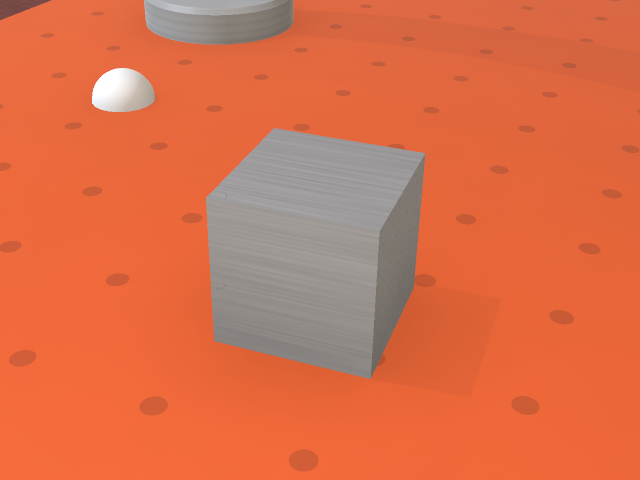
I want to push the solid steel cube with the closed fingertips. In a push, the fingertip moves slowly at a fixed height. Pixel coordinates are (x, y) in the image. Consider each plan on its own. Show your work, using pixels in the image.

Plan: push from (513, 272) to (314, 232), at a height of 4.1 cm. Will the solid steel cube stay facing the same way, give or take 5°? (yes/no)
Center of mass: (319, 247)
Looking along the push, its line passes 1.6 cm left of the center of mass.
Pushing on the left turns it clockwise.
Answer: no

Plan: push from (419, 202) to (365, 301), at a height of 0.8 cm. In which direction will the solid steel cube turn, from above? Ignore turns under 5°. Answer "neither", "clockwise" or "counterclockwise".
Center of mass: (319, 247)
Looking along the push, its line passes 1.5 cm left of the center of mass.
Pushing on the left turns it clockwise.
Answer: clockwise

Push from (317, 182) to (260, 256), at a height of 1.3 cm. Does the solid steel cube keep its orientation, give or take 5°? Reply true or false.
Center of mass: (319, 247)
Looking along the push, its line passes 2.3 cm right of the center of mass.
Pushing on the right turns it counterclockwise.
Answer: false

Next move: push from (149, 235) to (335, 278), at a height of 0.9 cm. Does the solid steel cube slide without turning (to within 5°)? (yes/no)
Center of mass: (319, 247)
Looking along the push, its line passes 0.9 cm left of the center of mass.
Pushing on the left turns it clockwise.
Answer: no

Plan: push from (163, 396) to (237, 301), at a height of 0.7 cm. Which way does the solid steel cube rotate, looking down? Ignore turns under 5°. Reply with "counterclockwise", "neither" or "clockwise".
Center of mass: (319, 247)
Looking along the push, its line passes 2.2 cm left of the center of mass.
Pushing on the left turns it clockwise.
Answer: clockwise
